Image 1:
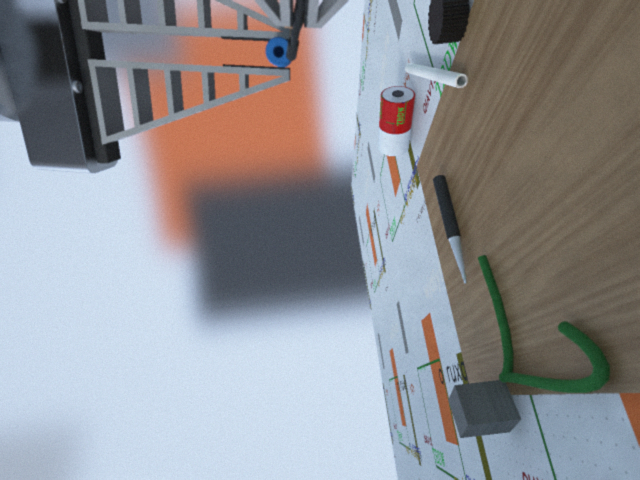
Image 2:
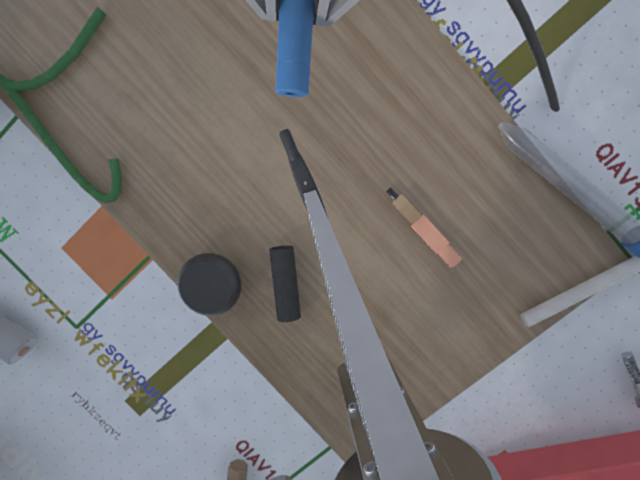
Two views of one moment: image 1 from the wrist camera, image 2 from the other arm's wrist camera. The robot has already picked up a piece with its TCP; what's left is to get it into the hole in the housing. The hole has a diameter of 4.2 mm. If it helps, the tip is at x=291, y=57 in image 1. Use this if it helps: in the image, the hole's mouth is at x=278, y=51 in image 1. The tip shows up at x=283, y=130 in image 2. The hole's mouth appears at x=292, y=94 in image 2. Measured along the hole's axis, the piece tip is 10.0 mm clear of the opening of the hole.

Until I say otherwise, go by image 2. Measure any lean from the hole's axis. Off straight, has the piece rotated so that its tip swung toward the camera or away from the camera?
Toward the camera

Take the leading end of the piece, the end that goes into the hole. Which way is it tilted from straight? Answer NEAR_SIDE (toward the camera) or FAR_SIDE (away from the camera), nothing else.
NEAR_SIDE
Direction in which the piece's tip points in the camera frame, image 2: [-0.37, -0.88, -0.28]
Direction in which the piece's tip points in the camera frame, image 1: [-0.16, 0.05, 0.99]
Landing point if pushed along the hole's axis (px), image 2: x=285, y=96

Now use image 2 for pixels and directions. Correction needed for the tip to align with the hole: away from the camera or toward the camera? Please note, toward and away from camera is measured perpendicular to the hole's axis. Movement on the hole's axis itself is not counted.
Toward
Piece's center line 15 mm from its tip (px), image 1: x=295, y=32

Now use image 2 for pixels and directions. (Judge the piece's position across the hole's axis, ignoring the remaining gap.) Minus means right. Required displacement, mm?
-2.0 mm

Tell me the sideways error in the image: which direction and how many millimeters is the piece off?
Left, 2.0 mm
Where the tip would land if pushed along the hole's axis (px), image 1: x=291, y=58

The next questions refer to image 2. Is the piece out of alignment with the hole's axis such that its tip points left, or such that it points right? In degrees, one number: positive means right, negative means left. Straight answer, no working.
-26

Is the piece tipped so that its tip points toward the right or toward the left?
Its tip points toward the left.
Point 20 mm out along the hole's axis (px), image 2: x=288, y=162
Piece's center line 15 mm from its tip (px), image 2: x=301, y=174
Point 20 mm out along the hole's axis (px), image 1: x=275, y=48

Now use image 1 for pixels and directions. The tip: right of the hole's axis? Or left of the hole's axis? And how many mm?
4.7 mm right
